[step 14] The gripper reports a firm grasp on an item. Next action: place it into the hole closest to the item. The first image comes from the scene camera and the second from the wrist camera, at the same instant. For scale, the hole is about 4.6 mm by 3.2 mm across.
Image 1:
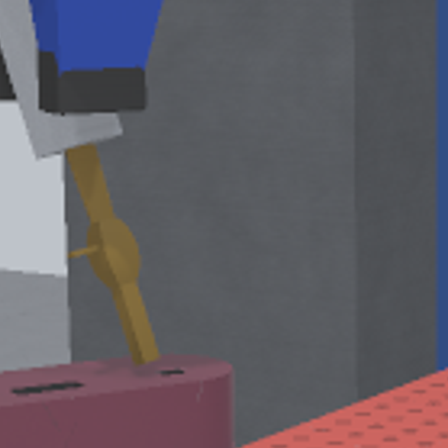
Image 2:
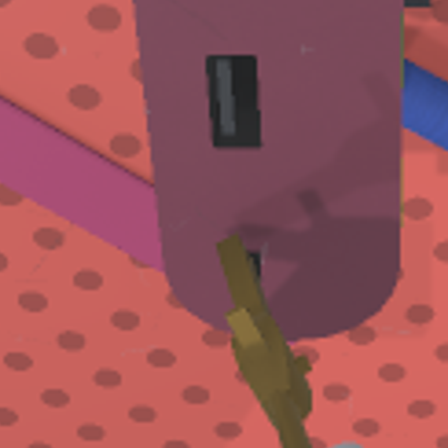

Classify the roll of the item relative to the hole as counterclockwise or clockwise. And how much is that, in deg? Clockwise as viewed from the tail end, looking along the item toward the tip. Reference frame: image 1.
Unclear from this view: somewhere between 10.0° counterclockwise and 42.0° counterclockwise. A closer look or another angle would help.

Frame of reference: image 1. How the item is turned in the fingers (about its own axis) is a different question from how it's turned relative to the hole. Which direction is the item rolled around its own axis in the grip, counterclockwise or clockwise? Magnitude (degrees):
Unclear from this view: somewhere between 17.0° counterclockwise and 49.0° counterclockwise. A closer look or another angle would help.

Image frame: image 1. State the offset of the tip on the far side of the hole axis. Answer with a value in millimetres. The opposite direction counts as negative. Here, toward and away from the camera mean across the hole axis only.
-3

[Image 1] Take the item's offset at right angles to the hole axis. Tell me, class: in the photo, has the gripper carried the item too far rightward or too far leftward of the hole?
It has carried it too far leftward.

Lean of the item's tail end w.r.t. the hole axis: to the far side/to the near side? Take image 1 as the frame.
Far side

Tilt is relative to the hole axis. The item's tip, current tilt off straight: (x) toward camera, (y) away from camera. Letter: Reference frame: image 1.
x

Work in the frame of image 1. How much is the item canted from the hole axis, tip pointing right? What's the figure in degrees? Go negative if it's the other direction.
15.7

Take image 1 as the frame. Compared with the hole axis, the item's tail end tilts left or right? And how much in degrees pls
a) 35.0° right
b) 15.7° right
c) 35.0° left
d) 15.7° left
d
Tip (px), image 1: x=147, y=362
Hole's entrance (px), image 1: x=171, y=372
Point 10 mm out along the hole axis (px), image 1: x=169, y=317
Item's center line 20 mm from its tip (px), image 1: x=113, y=253
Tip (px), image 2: x=233, y=251
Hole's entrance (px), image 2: x=245, y=265
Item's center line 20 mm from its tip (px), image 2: x=272, y=370
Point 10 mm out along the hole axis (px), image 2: x=239, y=336
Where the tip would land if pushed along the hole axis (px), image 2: x=235, y=233
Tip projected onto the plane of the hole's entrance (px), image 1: x=148, y=376

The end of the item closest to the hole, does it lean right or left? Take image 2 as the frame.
It leans left.

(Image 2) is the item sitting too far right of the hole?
no

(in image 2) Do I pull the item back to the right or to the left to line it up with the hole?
right

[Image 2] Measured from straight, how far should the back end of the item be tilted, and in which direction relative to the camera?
12.1°, away from the camera

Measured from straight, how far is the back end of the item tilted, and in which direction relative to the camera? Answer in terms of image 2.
12.1°, toward the camera
